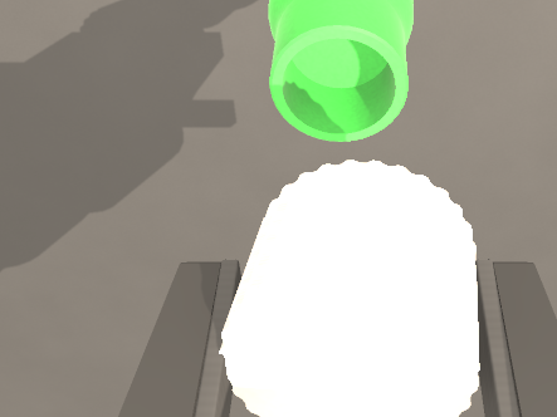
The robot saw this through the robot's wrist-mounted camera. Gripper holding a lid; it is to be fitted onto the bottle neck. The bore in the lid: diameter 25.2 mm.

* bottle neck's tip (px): (339, 88)
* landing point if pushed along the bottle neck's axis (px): (364, 91)
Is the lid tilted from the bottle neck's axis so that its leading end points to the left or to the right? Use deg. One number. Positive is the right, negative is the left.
6
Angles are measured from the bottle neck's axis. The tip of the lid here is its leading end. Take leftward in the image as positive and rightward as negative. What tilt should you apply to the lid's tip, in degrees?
6°
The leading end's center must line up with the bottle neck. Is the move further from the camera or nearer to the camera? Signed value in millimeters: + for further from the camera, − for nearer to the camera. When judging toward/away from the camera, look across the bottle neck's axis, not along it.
-1
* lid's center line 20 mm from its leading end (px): (348, 362)
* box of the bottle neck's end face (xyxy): [272, 29, 405, 141]
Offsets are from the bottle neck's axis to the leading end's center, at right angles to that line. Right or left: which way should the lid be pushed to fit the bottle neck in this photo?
It should be pushed to the left.
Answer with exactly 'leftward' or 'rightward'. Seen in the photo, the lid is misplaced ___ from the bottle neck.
rightward
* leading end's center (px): (366, 252)
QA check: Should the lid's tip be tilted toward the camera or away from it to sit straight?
The tip should be tilted 9° toward the camera.
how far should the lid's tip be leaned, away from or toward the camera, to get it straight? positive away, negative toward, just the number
-9°
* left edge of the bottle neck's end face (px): (272, 88)
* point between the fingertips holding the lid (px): (357, 278)
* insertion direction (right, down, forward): [0.00, -0.70, 0.71]
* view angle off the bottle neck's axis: 34°
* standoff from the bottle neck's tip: 37 mm
